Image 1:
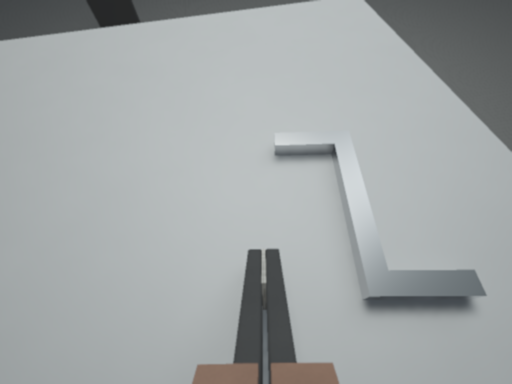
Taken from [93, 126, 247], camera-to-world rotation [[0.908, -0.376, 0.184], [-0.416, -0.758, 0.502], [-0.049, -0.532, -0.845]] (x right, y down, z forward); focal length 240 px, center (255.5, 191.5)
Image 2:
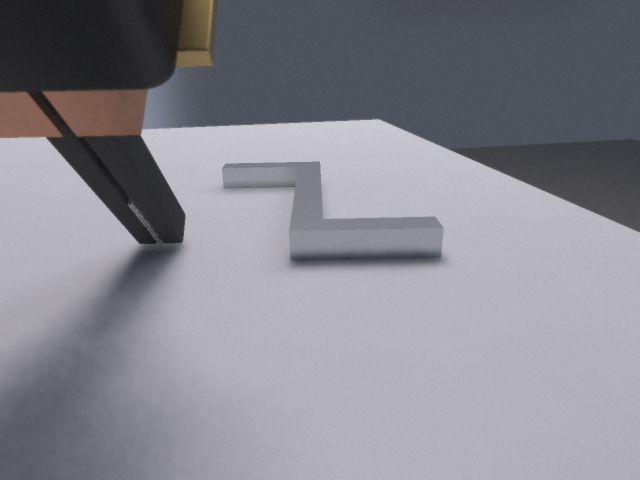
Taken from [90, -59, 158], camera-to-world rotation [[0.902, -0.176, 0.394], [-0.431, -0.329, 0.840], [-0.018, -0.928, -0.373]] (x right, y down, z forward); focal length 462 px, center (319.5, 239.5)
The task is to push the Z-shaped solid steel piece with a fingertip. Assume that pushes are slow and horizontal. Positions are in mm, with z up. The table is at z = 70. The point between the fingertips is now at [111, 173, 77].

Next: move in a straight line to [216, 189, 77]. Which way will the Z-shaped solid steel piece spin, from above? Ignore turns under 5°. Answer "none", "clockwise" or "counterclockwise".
none

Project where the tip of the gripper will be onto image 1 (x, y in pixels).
[370, 187]

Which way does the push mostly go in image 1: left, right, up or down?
right

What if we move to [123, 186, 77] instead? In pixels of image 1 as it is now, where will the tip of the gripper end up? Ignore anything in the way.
[270, 236]

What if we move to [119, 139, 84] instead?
[297, 299]

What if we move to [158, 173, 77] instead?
[319, 232]
